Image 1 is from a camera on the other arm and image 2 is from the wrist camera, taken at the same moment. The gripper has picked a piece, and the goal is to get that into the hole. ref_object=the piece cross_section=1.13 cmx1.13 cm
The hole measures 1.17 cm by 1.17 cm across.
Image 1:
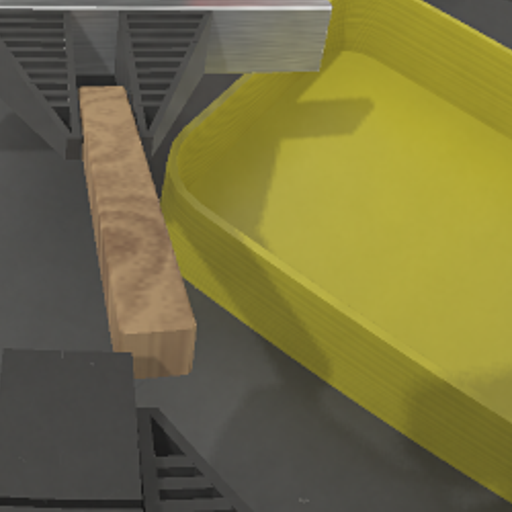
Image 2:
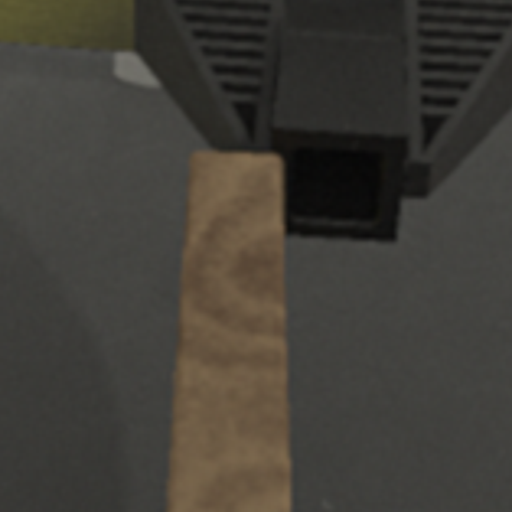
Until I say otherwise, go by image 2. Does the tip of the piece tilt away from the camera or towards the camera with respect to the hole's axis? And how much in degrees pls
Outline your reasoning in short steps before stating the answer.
If it were straight, the piece would be seen about 37° from end-on
It's seen about 40° from end-on
Its back end leans 40 - 37 = 3° away from the camera, so its tip points towards the camera
=> 3° towards

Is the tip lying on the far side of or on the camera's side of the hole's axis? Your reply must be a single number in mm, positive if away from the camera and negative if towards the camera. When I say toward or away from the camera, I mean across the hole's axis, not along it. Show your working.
Image 2: tip at x=233, y=184, hole at x=336, y=187
Image 1: tip at x=157, y=355, hole at x=66, y=390
Let g be the gap along the axis, d the offset away from image 2's camera, and s the offset to the right in image 2
s ≈ -13.0 mm
In image 2 it looks 0.2 mm out along the axis: 0.59 g + 0.8 d + 0.06 s = 0.2
In image 1 it looks 5.4 mm out along the axis: 0.77 g - 0.63 d - 0.02 s = 5.4
Solving: g = 4.8 mm, d = -2.3 mm
=> -2.3
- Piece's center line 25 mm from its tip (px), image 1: x=134, y=256
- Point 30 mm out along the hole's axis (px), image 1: x=70, y=258
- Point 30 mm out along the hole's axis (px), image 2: x=330, y=346
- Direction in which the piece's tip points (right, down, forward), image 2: [-0.03, -0.49, 0.87]
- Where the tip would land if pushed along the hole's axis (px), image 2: x=237, y=163
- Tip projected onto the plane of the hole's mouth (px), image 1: x=159, y=379
